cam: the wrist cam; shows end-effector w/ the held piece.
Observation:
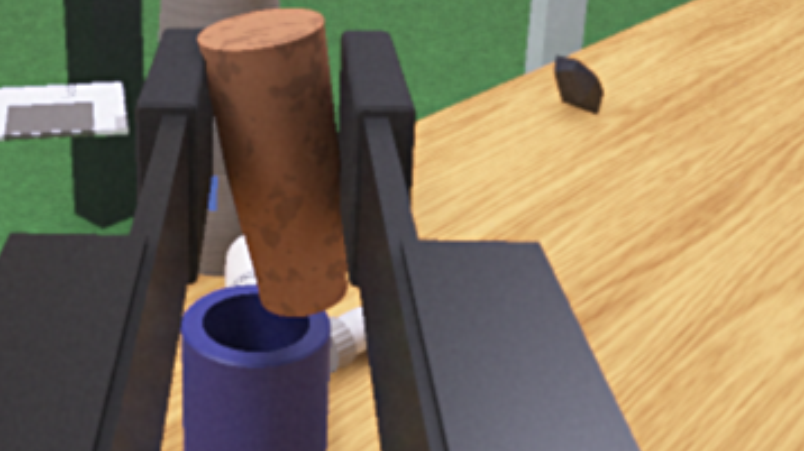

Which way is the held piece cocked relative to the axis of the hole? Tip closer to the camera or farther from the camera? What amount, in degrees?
0°

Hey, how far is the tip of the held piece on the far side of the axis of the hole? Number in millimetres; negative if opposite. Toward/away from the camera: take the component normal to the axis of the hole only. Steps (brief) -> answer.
Tip at (304, 292), hole at (256, 321)
Gap along the axis ≈ 10.5 mm
Pushed straight in, it lands at (302, 349)
Its miss has a component of 27.0 px closer to the camera
Scale that way ≈ 3.4 px/mm
Offset = 27.0 / 3.4 = 7.9 mm
Answer: -7.9

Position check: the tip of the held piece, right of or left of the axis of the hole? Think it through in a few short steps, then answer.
Tip at (304, 292), hole at (256, 321)
Gap along the axis ≈ 10.5 mm
Pushed straight in, it lands at (302, 349)
Its miss has a component of 47.2 px right
Scale that way ≈ 6.07 px/mm
Offset = 47.2 / 6.07 = 7.8 mm
Answer: Right

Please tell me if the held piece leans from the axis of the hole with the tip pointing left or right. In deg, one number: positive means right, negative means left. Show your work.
Tip at (304, 292)
30 mm back along its center line: (275, 117)
If it were straight, that would be at (308, 116)
The difference has a component of 32.9 px left
At about 6.69 px/mm, that's 32.9 / 6.69 = 4.9 mm
Its top leans asin(4.9 / 30) = 9° that way, so its tip points right
Answer: 9

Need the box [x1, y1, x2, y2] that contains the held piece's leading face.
[261, 269, 347, 316]

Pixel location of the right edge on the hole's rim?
(310, 322)

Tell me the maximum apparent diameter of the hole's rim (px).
108 px

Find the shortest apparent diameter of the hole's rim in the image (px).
59 px

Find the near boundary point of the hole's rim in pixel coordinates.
(254, 352)

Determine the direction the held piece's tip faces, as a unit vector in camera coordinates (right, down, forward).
[0.16, 0.94, 0.31]

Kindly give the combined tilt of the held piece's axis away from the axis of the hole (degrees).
9°
